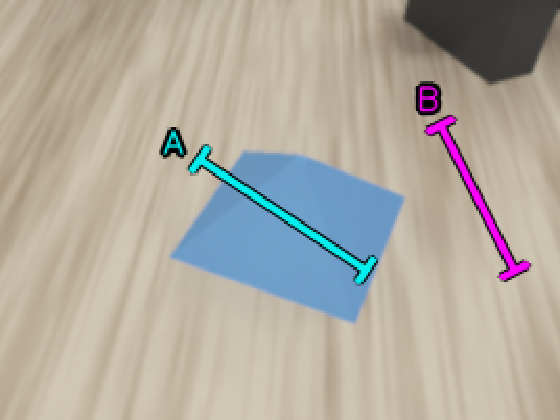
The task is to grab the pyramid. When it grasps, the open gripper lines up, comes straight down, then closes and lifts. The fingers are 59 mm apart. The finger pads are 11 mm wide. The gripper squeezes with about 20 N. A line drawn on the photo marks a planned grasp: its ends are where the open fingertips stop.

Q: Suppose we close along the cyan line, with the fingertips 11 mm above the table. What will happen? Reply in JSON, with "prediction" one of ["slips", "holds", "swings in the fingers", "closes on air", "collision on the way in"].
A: {"prediction": "slips"}
